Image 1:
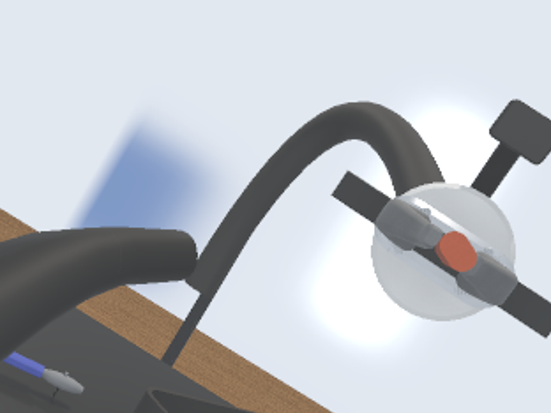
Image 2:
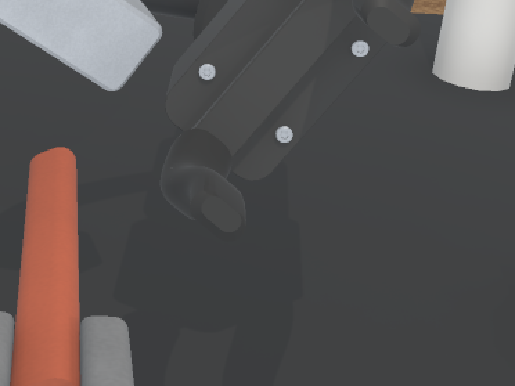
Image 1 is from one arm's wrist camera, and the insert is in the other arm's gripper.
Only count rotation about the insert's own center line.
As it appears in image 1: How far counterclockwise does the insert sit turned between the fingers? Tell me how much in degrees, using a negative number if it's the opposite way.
-23
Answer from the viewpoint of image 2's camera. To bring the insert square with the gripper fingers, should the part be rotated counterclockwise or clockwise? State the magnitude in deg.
clockwise, 23 deg
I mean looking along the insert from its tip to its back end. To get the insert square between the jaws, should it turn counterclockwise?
yes
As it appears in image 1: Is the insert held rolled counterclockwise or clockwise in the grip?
clockwise
